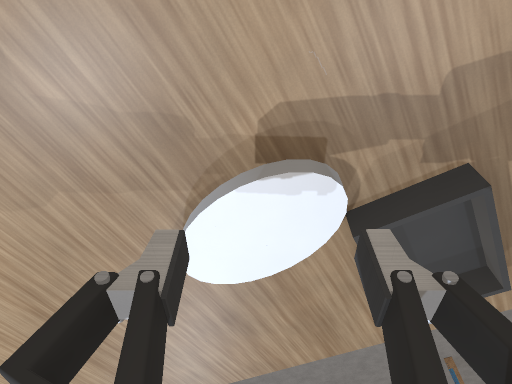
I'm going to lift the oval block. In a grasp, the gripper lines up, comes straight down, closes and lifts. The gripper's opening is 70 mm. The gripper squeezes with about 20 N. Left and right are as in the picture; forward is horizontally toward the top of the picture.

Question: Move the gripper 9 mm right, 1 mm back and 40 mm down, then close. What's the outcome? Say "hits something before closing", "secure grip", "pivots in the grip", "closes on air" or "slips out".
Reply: closes on air

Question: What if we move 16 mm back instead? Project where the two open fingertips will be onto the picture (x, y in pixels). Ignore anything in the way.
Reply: (191, 270) and (350, 270)

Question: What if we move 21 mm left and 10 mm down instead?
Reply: (143, 227) and (303, 227)
